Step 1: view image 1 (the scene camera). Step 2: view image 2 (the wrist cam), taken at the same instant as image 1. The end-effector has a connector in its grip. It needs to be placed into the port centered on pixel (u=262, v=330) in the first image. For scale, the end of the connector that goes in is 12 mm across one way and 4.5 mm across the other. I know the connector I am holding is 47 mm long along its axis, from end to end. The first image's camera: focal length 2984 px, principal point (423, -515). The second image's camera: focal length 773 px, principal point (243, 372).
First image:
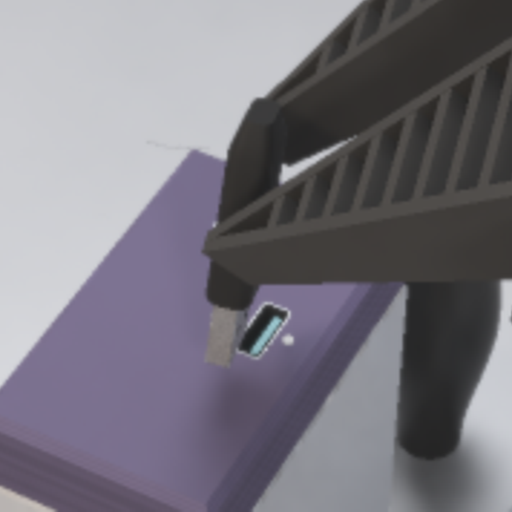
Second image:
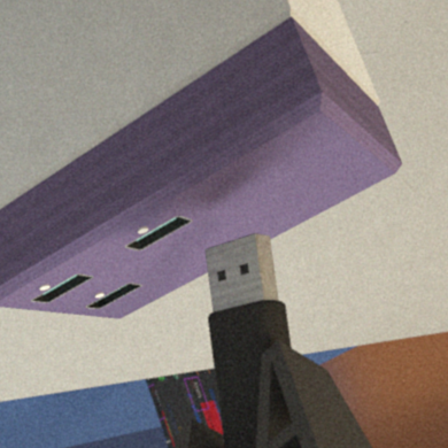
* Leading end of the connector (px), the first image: (225, 347)
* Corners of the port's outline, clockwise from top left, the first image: (265, 303), (290, 312), (258, 358), (233, 348)
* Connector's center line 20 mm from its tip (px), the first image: (241, 248)
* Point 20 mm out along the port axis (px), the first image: (266, 248)
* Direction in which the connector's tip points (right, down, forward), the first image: [-0.16, 0.94, 0.29]
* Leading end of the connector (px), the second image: (236, 242)
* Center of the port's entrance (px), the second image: (158, 233)
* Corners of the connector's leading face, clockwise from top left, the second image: (203, 248), (255, 232), (270, 235), (219, 250)
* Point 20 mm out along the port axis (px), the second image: (192, 330)
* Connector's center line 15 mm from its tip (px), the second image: (247, 324)
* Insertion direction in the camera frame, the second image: [-0.33, -0.93, 0.17]
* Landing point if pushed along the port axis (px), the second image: (220, 198)
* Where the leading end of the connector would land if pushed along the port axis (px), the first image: (223, 383)
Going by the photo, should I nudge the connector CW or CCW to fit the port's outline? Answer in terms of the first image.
Nudge it 12° CW.
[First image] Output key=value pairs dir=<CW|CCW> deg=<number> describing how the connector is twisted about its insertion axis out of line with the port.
dir=CCW deg=12
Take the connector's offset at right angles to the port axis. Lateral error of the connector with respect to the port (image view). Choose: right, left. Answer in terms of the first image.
Left
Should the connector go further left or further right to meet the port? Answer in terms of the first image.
right
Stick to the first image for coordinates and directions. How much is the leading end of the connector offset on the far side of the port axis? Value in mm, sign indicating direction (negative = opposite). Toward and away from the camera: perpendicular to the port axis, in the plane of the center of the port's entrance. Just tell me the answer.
-13
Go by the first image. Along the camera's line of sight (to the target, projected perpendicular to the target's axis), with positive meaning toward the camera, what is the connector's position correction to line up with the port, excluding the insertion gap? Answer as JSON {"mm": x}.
{"mm": -13}
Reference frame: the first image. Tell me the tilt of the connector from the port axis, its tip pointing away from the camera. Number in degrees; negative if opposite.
-13
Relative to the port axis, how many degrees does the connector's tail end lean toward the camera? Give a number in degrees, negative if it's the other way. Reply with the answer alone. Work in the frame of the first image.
-13
